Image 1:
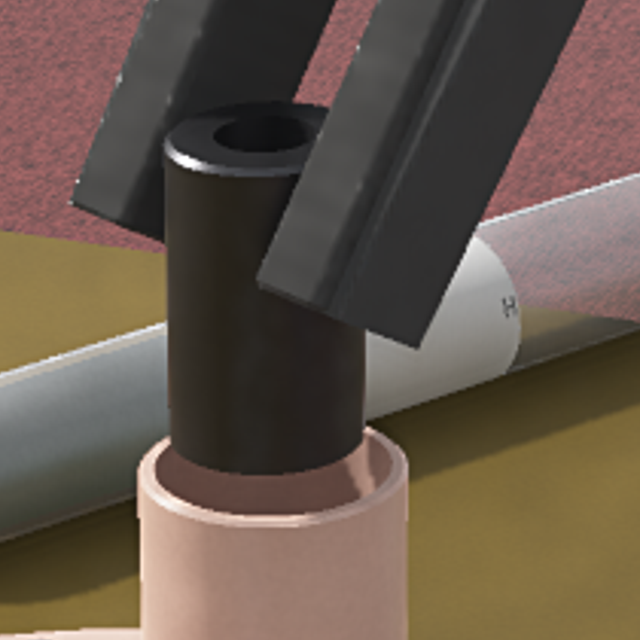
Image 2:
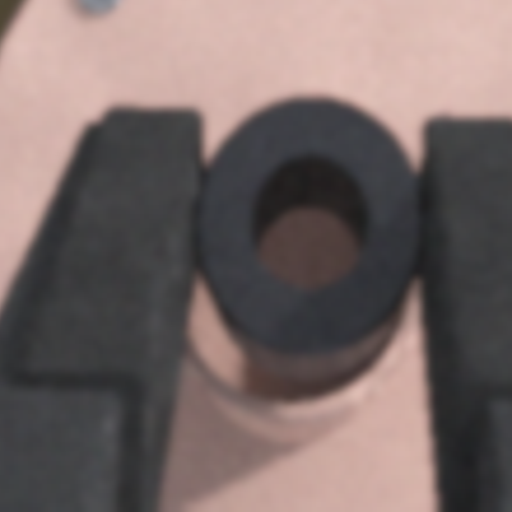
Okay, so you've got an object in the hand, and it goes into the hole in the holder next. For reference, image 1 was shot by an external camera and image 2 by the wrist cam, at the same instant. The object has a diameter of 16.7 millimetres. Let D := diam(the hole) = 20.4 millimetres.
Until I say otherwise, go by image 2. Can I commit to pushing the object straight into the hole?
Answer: Yes. It's lined up and straight, so slide it straight in.
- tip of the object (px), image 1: (266, 434)
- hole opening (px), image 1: (272, 465)
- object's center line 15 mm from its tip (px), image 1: (265, 274)
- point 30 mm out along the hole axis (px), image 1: (270, 139)
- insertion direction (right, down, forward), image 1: [0.11, 0.87, 0.49]
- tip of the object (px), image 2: (308, 264)
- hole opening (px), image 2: (295, 264)
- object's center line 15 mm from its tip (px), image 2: (308, 242)
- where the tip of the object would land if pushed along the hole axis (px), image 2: (307, 267)
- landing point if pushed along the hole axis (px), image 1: (266, 460)
